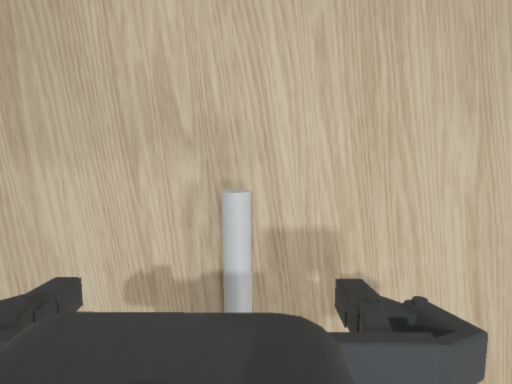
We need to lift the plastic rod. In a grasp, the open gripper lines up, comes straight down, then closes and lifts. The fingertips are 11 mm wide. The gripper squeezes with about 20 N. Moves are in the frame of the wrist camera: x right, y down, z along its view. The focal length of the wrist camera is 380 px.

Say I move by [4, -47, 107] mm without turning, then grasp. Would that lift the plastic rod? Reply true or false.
false

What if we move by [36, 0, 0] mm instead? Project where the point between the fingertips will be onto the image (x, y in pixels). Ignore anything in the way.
[301, 291]

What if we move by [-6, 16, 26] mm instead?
[202, 312]
